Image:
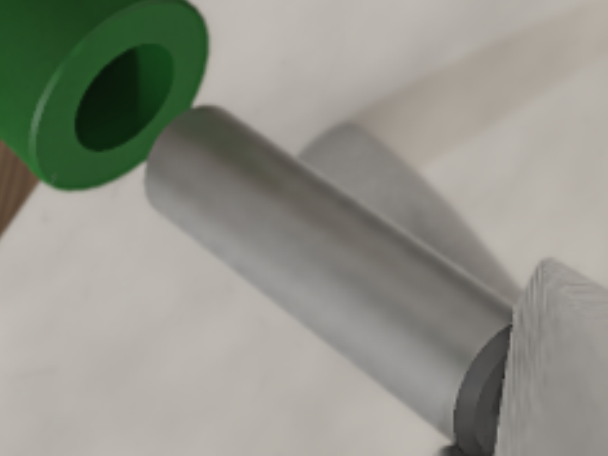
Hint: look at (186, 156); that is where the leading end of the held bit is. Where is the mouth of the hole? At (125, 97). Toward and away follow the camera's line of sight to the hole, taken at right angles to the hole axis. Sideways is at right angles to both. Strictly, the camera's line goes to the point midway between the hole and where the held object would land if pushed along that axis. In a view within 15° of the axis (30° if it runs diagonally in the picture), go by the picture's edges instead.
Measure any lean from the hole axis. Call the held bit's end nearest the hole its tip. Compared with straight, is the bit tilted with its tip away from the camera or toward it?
It's tilted with its tip away from the camera.
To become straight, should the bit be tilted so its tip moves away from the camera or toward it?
It should be tilted so its tip moves toward the camera.
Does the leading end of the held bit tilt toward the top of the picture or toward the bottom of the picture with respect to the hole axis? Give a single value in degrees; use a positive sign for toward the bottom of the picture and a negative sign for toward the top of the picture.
5.0
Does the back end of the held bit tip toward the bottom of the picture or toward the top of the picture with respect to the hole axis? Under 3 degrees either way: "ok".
up
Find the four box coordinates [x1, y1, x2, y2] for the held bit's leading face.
[146, 110, 224, 201]
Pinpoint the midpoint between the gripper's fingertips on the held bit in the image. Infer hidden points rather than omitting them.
(528, 398)
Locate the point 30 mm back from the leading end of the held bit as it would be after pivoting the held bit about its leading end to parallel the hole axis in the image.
(442, 396)
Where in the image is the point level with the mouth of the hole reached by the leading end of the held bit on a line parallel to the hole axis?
(123, 97)
